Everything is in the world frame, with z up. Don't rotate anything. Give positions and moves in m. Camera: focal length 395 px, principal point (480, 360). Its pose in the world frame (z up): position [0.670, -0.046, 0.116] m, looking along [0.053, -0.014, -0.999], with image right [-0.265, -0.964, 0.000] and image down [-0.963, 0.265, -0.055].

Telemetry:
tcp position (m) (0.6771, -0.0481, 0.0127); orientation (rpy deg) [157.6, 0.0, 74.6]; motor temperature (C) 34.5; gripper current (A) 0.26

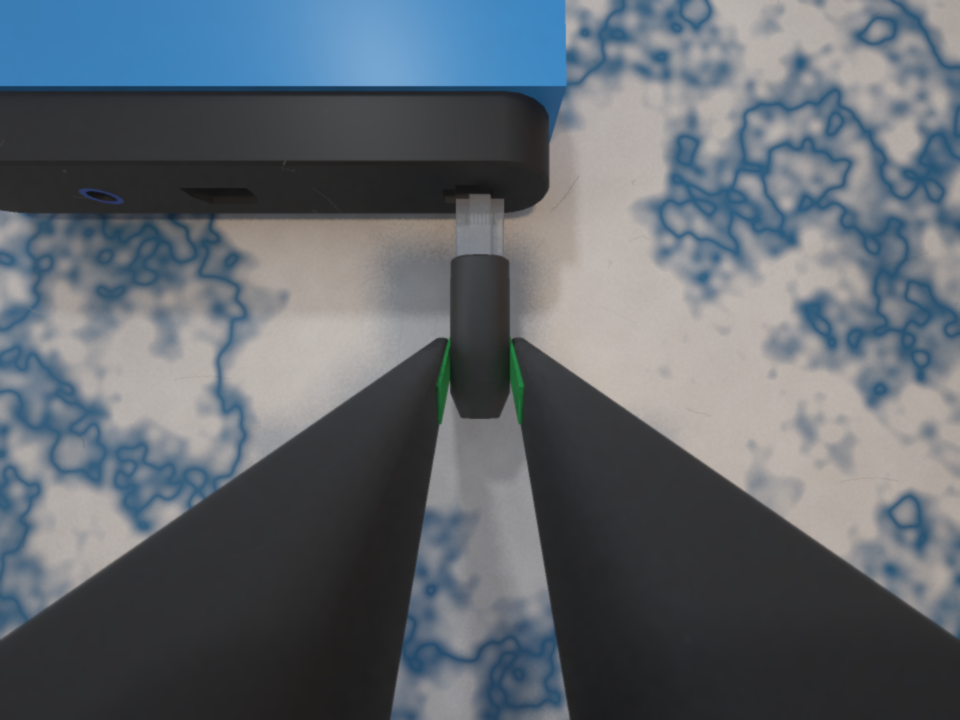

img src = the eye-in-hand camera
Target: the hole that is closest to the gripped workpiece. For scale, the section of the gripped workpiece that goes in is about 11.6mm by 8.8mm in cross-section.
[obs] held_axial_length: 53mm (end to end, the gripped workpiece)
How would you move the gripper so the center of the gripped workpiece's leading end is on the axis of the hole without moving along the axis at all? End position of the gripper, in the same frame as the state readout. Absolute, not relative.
(0.6779, -0.0452, 0.0130)

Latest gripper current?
0.26 A

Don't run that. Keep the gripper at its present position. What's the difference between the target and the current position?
(0.0000, 0.0000, 0.0000)
